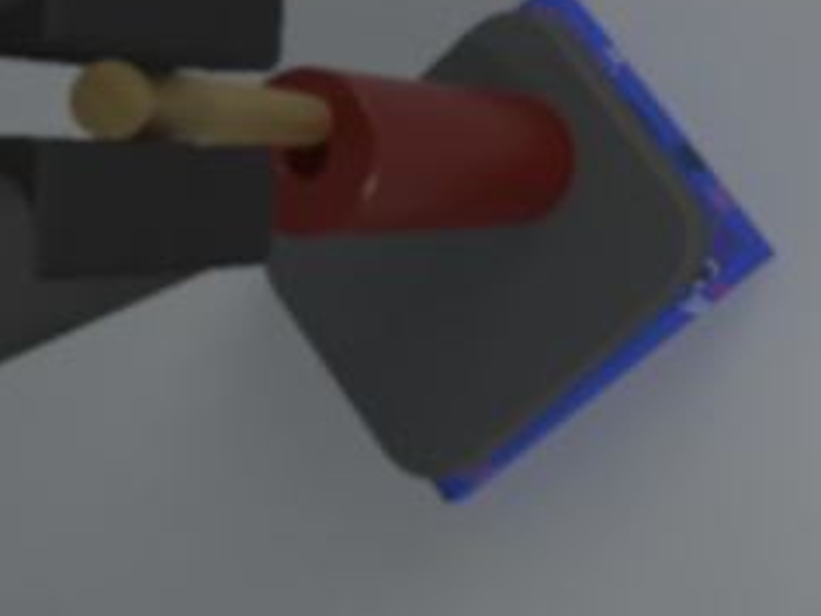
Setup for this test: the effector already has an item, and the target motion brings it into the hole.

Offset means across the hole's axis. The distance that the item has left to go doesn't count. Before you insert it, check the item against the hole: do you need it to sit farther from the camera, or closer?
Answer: Farther

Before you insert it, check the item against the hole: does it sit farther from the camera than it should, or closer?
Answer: Closer

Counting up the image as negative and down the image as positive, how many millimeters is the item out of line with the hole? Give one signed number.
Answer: -3.5 mm

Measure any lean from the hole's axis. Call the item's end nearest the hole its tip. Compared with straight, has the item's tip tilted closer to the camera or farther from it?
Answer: Farther from the camera.

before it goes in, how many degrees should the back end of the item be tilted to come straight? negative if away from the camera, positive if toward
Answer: -22°
